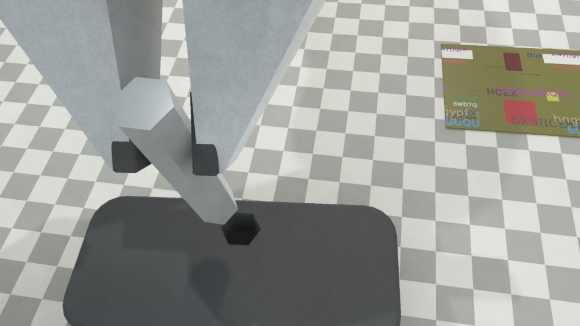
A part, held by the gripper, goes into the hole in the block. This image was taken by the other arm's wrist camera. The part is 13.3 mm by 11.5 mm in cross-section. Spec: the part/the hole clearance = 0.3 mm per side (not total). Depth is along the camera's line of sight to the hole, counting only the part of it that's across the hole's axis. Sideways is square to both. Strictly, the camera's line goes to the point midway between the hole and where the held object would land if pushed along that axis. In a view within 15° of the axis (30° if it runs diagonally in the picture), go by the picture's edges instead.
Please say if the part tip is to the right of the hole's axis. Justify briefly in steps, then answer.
Leading end at (218, 206), hole at (240, 228)
Gap along the axis ≈ 16.8 mm
Pushed straight in, it lands at (226, 229)
Its miss has a component of 13.5 px to the left
Scale that way ≈ 2.85 px/mm
Offset = 13.5 / 2.85 = 4.7 mm
Final answer: No
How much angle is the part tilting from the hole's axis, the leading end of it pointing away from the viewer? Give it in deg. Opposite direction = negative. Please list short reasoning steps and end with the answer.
Leading end at (218, 206)
50 mm back along its center line: (169, 139)
If it were straight, that would be at (181, 104)
The difference has a component of 26.3 px toward the viewer
At about 3.17 px/mm, that's 26.3 / 3.17 = 8.3 mm
Its rear end leans asin(8.3 / 50) = 10° that way, so its leading end points away from the viewer
Final answer: 10
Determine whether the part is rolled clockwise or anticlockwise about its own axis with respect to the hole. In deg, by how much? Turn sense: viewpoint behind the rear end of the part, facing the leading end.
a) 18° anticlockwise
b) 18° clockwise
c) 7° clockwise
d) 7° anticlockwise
c
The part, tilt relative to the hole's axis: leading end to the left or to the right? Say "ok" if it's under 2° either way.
Right
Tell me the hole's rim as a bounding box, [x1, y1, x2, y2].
[222, 213, 259, 244]
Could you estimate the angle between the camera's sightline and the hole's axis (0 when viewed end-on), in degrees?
28
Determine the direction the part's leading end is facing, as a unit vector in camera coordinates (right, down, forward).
[0.09, 0.39, 0.91]
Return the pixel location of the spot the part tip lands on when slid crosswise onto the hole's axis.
(233, 205)
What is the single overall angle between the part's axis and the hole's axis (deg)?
11
